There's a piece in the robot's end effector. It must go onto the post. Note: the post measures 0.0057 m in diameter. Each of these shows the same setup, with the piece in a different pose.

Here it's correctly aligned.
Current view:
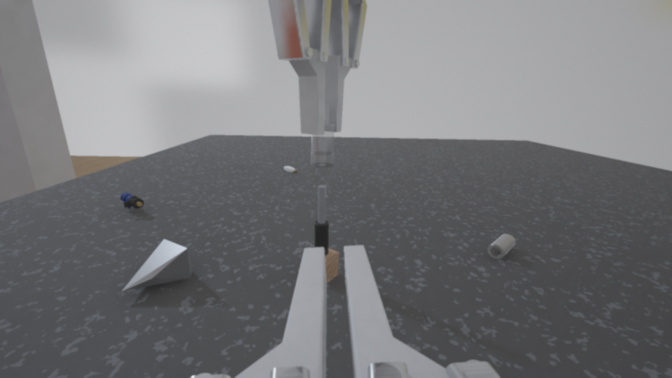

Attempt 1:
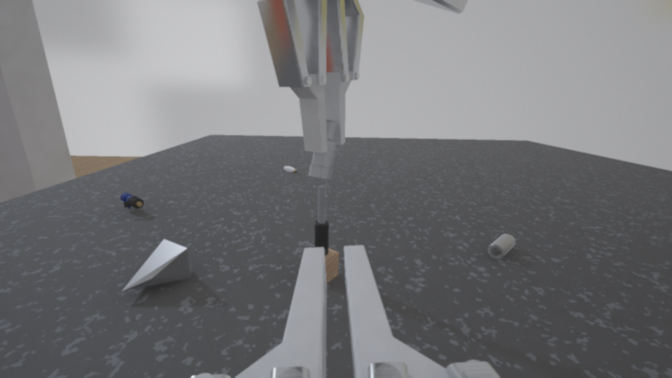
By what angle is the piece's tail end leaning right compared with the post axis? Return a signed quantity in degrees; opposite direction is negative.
10
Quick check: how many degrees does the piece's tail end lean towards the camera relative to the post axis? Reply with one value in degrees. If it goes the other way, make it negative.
-16
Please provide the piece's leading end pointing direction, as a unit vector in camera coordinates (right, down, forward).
[-0.19, 0.98, 0.00]

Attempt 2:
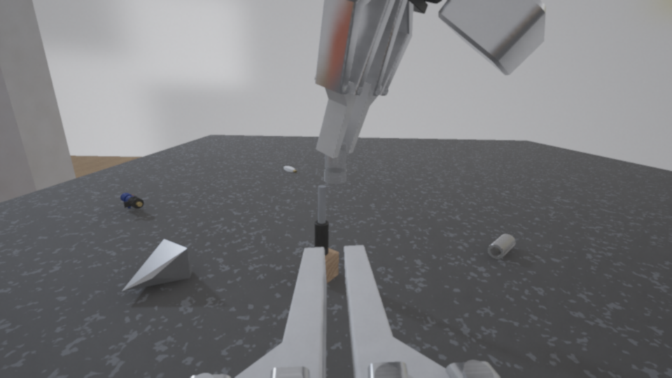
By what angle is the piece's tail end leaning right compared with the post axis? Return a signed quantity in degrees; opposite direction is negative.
0
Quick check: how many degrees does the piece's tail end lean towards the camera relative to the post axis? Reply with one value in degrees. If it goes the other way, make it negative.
0
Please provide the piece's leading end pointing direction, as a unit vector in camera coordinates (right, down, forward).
[-0.02, 0.96, 0.29]

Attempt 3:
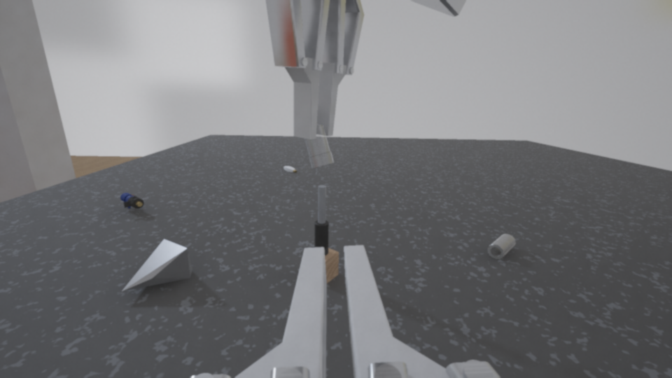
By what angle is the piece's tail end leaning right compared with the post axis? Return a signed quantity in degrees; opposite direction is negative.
-16
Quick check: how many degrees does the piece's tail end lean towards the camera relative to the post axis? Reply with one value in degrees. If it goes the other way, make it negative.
-14
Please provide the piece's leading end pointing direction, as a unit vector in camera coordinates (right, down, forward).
[0.27, 0.96, 0.06]

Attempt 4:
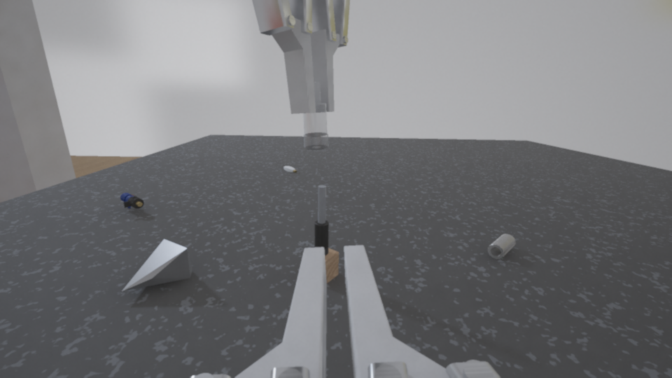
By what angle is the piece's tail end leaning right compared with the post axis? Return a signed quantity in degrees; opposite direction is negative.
-3
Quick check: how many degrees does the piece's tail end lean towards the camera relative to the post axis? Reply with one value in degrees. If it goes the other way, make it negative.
3
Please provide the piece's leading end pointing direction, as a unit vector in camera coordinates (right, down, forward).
[0.03, 0.94, 0.34]

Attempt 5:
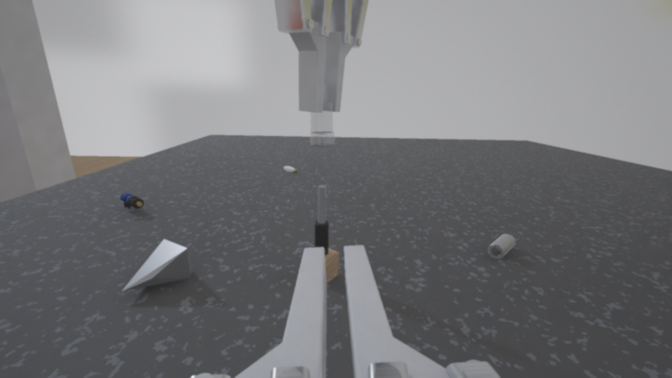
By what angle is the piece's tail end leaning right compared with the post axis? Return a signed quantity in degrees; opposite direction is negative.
-3
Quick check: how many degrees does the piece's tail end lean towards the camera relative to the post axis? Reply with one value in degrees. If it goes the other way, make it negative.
-2
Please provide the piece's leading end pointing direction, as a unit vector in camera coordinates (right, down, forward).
[0.03, 0.96, 0.26]
